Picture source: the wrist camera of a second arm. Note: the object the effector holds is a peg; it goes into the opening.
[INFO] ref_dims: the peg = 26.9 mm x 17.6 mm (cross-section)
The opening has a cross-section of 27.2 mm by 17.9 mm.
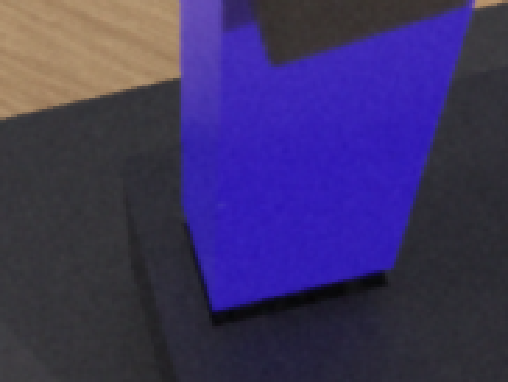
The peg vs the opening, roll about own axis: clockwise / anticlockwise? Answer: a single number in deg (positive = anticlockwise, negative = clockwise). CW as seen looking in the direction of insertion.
0.0
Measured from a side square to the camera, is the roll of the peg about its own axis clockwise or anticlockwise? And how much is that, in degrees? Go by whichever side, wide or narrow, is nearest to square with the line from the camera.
anticlockwise, 22.7 degrees
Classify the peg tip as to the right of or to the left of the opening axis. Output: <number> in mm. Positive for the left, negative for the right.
0
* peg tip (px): (286, 236)
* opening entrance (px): (284, 254)
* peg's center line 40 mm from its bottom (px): (306, 88)
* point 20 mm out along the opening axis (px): (292, 190)
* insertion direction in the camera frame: [0.04, 0.36, 0.93]
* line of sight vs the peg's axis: 26.6 degrees
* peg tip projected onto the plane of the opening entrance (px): (284, 254)
